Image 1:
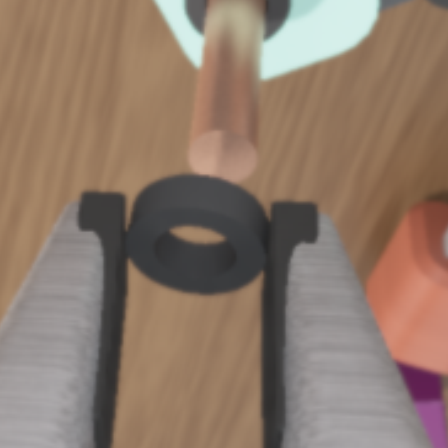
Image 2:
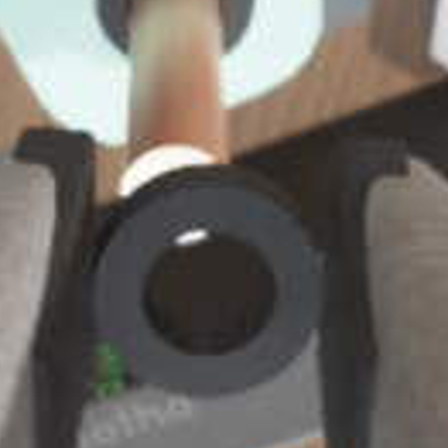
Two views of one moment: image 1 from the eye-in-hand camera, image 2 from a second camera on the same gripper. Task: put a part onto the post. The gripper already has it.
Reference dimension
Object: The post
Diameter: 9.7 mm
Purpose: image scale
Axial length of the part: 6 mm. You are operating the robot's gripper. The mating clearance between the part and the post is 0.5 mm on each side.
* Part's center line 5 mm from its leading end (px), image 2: (208, 290)
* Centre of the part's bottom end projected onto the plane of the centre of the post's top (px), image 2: (202, 188)
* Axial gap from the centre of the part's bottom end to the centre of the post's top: 12.3 mm
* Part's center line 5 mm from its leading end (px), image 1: (195, 247)
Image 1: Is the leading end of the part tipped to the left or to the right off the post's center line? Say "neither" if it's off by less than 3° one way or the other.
neither
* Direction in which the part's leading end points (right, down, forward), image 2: [-0.09, -0.29, 0.95]
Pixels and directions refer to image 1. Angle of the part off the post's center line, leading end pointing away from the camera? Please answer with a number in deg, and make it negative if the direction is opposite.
-10
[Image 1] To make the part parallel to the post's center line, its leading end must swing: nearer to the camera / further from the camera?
Further
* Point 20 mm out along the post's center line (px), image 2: (177, 326)
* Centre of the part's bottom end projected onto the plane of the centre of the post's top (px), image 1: (206, 160)
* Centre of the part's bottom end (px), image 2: (204, 264)
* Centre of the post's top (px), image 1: (222, 157)
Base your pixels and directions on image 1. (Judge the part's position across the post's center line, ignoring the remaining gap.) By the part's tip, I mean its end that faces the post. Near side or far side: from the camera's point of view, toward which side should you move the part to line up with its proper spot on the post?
Near side
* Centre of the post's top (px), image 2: (176, 194)
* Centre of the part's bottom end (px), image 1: (200, 217)
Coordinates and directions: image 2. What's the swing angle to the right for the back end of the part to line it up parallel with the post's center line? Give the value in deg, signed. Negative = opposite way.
-3
